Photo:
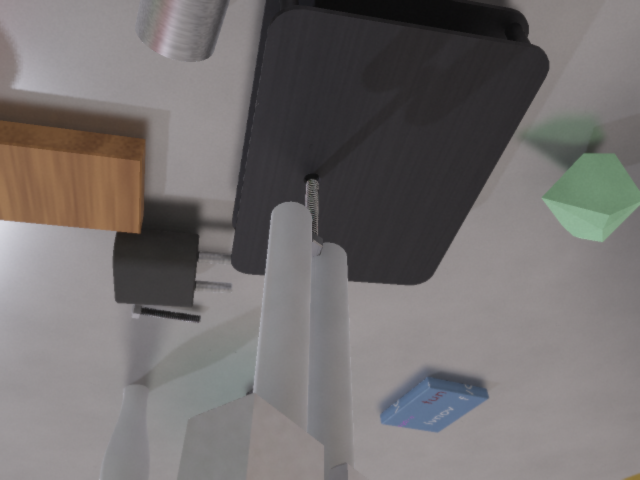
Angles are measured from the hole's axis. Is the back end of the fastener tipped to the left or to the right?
left

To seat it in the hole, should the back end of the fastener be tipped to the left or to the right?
right

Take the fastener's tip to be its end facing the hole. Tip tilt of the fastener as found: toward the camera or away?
As found, the tip is tilted 7° away from the camera.

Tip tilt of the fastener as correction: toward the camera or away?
As correction, the tip should be tilted 7° toward the camera.
